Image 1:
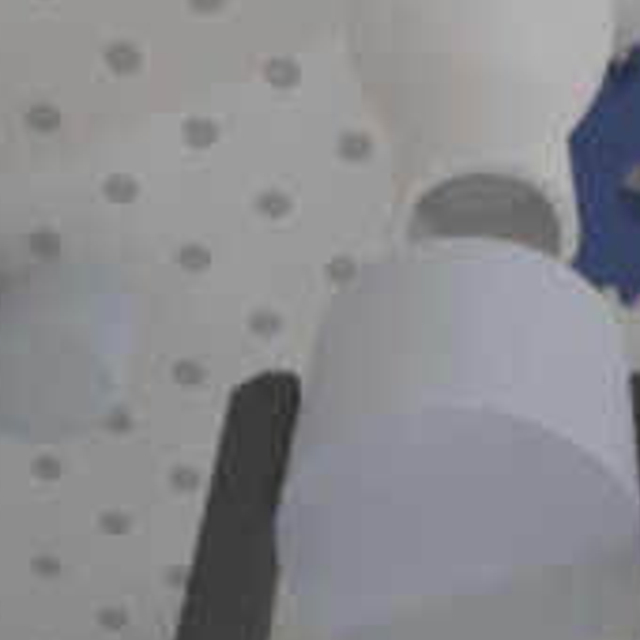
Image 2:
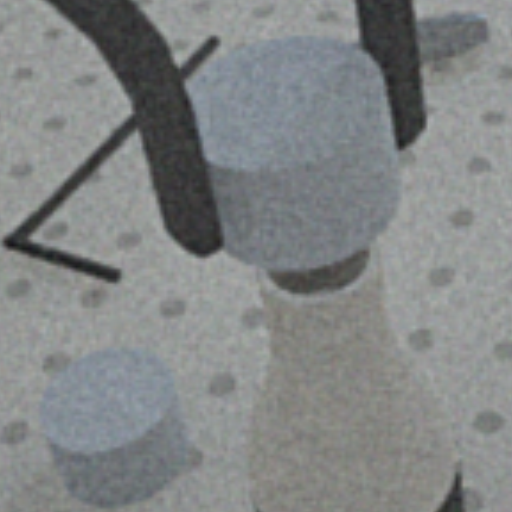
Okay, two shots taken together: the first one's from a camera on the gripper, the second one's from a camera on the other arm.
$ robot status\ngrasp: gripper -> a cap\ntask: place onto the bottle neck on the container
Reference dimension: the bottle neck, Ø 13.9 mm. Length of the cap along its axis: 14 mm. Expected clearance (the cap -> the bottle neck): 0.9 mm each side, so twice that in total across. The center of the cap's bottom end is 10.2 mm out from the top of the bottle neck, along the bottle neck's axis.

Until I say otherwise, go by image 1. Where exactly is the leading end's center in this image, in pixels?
(469, 361)
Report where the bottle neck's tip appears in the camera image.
(483, 237)
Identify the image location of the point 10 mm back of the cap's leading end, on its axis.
(462, 493)
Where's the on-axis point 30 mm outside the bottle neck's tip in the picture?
(492, 639)
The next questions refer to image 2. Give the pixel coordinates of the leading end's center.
(305, 200)
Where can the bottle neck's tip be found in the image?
(317, 258)
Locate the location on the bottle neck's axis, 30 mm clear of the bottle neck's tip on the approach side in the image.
(277, 34)
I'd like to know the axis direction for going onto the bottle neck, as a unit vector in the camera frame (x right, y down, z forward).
[0.06, 0.80, 0.60]
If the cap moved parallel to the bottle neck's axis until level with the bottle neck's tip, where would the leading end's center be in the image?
(318, 270)
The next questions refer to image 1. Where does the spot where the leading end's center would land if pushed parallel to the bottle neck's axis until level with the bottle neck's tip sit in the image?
(469, 255)
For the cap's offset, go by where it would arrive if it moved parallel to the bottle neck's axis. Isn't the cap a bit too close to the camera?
No
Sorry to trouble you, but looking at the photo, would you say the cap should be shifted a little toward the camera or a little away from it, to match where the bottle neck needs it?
toward
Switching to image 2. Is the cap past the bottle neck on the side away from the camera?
No
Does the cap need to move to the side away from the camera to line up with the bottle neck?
Yes
